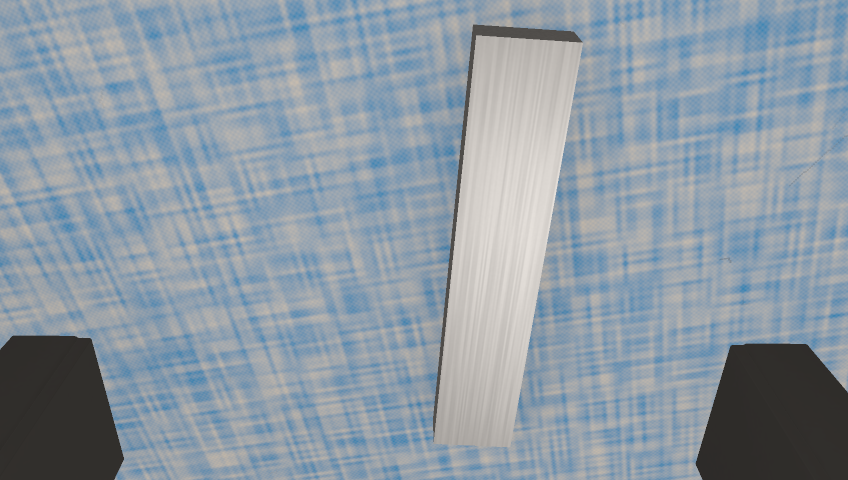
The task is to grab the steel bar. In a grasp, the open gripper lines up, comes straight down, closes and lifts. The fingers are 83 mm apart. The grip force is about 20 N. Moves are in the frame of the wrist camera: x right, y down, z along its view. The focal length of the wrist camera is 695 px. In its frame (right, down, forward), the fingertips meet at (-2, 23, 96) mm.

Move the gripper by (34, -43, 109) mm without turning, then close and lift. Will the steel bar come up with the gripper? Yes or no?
Yes

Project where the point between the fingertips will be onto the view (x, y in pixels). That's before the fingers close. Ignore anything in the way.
(535, 171)

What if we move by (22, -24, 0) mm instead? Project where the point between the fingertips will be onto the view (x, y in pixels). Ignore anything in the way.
(573, 232)

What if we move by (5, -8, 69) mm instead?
(436, 303)

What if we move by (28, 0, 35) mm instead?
(561, 359)

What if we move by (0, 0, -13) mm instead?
(410, 429)

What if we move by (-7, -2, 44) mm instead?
(382, 344)

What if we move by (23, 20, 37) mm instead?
(536, 461)
